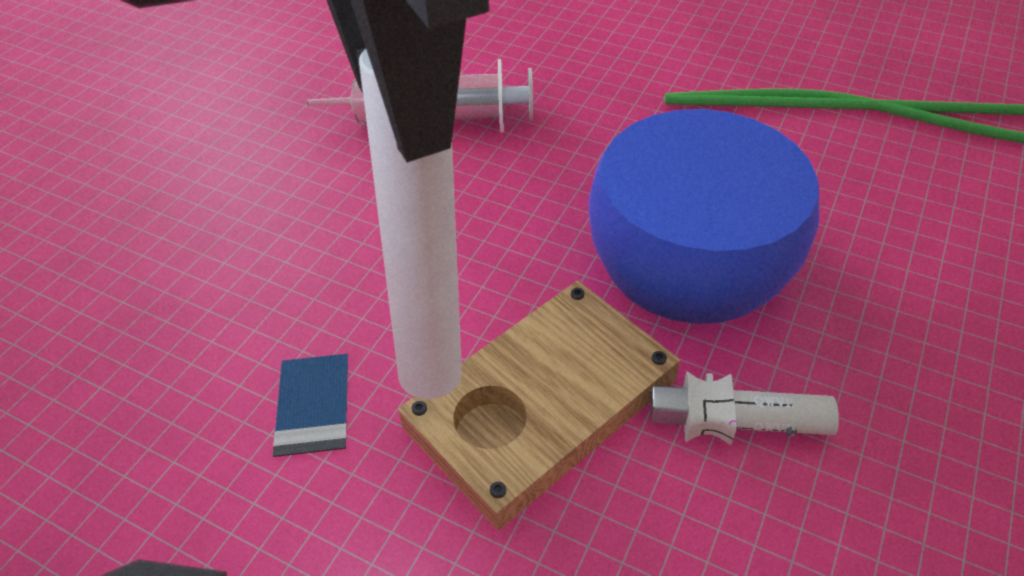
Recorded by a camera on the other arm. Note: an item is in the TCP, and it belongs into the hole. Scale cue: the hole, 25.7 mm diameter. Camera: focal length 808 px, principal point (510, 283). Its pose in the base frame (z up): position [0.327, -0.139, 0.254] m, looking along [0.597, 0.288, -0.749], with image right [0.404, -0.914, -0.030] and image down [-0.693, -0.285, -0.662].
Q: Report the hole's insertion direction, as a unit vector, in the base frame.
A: [0.00, 0.00, -1.00]
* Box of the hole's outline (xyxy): [453, 385, 526, 448]
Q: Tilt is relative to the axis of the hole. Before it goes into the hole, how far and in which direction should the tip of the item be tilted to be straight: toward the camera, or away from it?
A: 5° away from the camera
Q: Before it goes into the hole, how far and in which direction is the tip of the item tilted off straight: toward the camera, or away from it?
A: 5° toward the camera
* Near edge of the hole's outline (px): (495, 448)
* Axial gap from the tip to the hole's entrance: 28 mm
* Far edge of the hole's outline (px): (485, 386)
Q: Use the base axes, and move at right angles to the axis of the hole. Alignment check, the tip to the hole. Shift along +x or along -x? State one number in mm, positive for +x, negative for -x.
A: 9
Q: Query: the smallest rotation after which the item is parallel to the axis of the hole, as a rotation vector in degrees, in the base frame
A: [0, -6, 0]
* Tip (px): (430, 374)
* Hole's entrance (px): (489, 416)
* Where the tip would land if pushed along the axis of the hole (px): (438, 421)
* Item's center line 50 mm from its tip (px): (420, 256)
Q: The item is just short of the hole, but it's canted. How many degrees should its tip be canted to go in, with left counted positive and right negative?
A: -3°
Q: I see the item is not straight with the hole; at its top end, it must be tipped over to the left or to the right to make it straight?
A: It must be tipped to the left.
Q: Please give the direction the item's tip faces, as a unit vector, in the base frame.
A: [-0.11, 0.00, -0.99]
